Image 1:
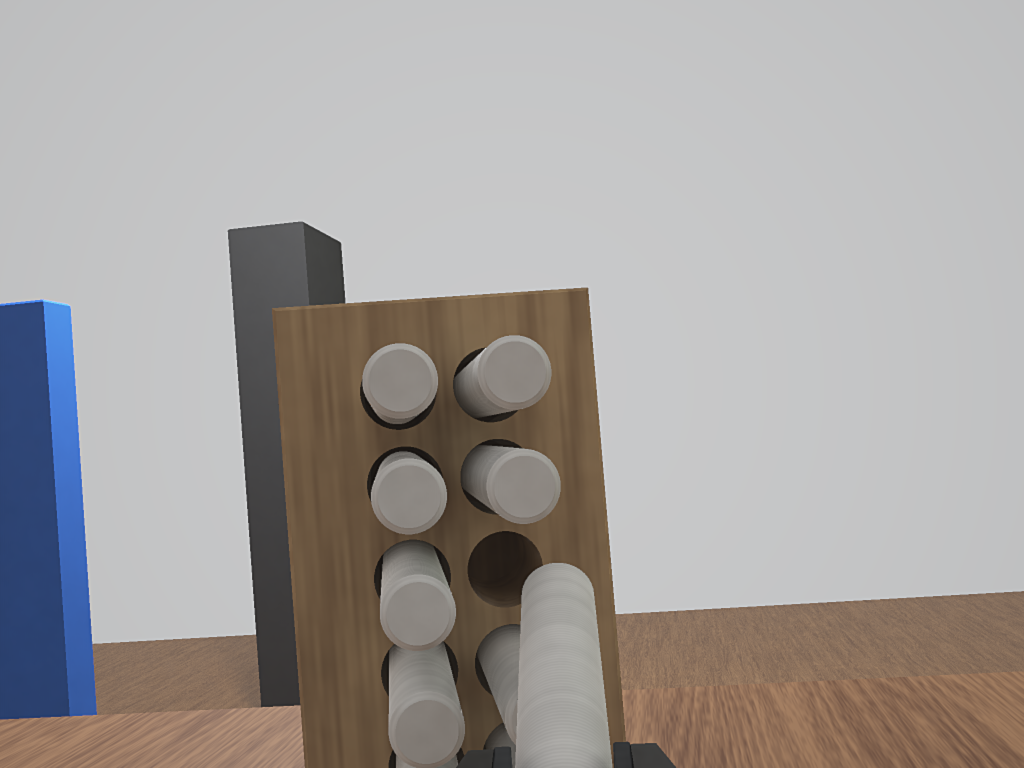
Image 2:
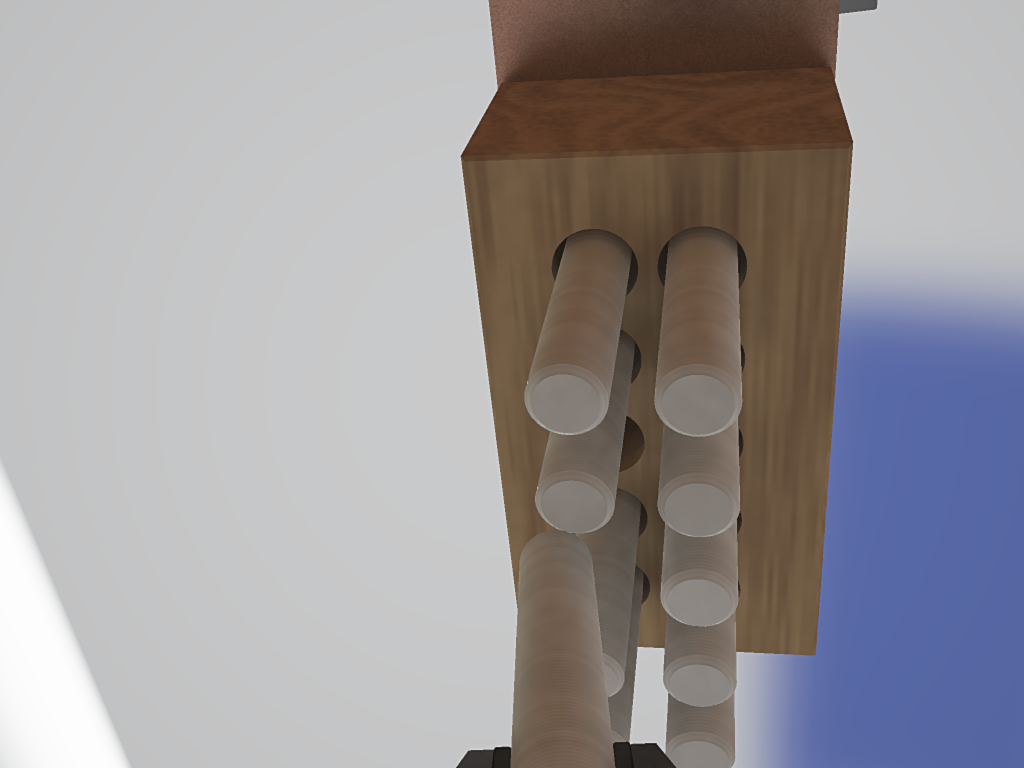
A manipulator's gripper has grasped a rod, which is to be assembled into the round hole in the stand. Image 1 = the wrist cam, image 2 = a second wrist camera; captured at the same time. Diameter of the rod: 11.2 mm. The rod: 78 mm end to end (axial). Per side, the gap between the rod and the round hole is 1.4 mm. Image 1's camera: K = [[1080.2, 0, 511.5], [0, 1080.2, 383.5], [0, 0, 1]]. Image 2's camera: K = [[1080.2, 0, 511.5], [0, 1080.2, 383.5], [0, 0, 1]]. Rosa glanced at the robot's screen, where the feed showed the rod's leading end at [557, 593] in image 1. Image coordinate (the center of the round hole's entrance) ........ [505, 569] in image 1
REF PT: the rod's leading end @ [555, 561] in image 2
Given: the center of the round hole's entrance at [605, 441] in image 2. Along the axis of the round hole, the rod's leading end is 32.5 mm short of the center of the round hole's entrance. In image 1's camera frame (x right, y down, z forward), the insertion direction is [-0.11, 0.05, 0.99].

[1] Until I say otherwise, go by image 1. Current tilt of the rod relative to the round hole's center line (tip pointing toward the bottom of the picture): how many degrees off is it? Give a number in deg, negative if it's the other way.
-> -17.6
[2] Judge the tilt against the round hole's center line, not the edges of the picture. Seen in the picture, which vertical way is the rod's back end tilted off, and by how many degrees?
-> Down, 17.6°
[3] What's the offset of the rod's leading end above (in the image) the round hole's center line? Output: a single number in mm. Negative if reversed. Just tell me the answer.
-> 0.2
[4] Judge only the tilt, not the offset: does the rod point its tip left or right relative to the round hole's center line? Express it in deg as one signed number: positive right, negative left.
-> 7.6
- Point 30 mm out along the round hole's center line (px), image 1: [525, 592]
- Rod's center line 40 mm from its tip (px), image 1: [562, 741]
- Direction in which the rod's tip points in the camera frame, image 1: [0.03, -0.26, 0.97]
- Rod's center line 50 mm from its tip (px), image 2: [562, 750]
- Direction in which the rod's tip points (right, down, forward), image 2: [0.03, -0.26, 0.97]
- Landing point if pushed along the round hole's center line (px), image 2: [578, 440]
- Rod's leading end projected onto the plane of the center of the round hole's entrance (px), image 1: [530, 568]
